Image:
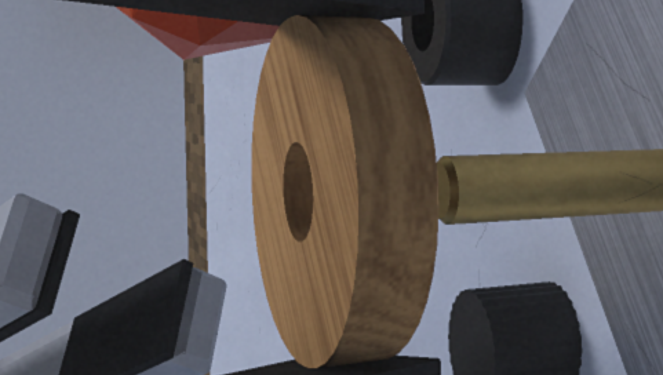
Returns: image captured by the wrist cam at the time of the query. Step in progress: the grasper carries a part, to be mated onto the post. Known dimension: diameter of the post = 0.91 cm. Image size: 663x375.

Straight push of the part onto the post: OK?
No. Tilt the part's tail end 2° farther from the camera, pivoting on its leading end. Shift the part 0.0074 m farther from the camera. Then push it straight on.
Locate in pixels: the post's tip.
(439, 190)
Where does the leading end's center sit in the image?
(370, 188)
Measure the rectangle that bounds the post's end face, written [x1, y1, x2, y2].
[429, 162, 449, 218]
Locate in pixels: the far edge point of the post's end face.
(429, 191)
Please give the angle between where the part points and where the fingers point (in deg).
26°
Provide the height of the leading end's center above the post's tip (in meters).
0.0117 m
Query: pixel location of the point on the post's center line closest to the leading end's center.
(352, 194)
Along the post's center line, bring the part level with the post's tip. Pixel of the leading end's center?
(460, 184)
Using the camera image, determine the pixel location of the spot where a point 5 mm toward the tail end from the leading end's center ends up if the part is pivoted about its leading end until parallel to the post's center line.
(329, 190)
